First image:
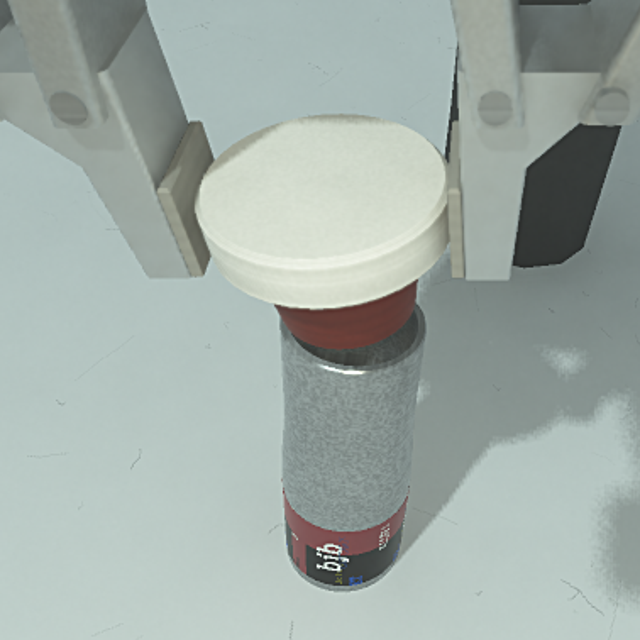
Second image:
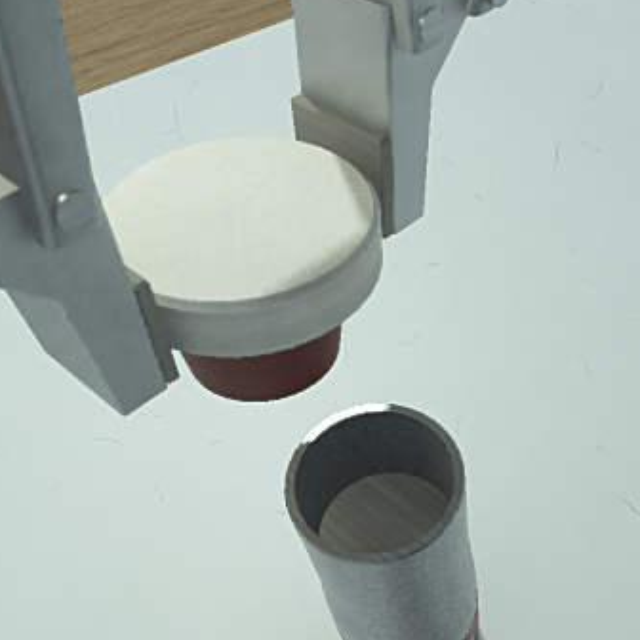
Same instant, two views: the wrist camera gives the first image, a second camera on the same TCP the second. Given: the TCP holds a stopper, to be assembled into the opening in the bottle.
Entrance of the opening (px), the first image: (354, 320)
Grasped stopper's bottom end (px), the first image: (348, 300)
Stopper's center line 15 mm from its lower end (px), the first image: (335, 235)
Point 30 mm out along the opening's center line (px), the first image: (359, 208)
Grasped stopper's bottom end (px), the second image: (264, 346)
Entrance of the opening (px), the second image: (373, 478)
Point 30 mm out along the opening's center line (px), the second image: (350, 386)
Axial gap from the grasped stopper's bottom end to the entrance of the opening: 23.7 mm
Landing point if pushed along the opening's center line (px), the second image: (293, 421)
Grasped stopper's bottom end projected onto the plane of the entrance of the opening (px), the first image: (345, 385)
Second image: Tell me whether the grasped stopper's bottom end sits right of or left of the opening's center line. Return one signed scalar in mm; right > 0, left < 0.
-11.0
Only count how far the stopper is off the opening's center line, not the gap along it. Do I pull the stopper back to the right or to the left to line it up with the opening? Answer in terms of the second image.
right
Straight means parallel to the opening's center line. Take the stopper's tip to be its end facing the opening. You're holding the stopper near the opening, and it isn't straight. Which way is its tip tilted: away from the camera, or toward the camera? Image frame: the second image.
toward
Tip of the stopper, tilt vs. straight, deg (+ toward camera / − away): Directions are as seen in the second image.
8°
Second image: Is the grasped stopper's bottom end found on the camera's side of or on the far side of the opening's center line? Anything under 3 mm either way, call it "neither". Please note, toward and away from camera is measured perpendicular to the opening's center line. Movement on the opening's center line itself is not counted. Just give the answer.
Far side
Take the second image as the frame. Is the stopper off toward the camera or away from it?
away
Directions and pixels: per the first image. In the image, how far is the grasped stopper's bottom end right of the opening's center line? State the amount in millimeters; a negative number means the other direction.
-1.4
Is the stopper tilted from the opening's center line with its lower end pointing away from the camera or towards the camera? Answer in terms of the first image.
Away
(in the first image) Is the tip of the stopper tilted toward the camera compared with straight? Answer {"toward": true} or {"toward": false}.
{"toward": false}
